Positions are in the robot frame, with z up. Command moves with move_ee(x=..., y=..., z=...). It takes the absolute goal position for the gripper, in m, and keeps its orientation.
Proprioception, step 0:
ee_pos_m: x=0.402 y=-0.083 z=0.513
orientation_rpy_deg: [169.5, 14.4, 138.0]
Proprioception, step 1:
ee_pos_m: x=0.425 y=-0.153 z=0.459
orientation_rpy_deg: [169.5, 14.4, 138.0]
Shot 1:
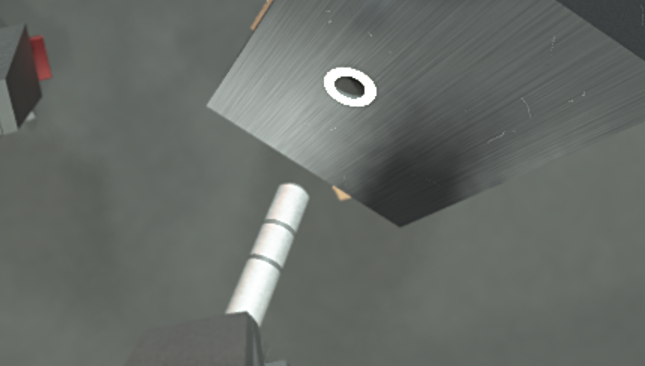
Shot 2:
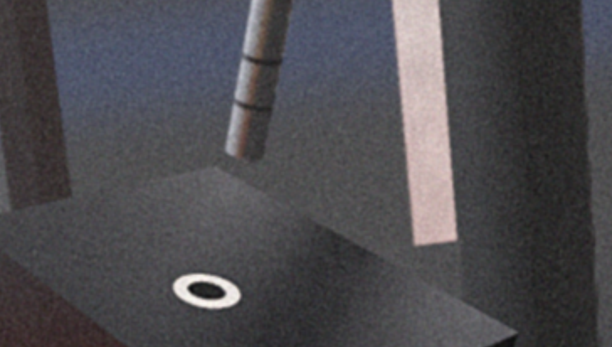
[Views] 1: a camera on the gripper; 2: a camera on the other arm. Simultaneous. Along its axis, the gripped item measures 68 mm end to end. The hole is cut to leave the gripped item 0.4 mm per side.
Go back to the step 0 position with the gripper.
move_ee(x=0.402, y=-0.083, z=0.513)

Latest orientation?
[169.5, 14.4, 138.0]

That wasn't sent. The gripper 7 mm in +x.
move_ee(x=0.432, y=-0.153, z=0.459)
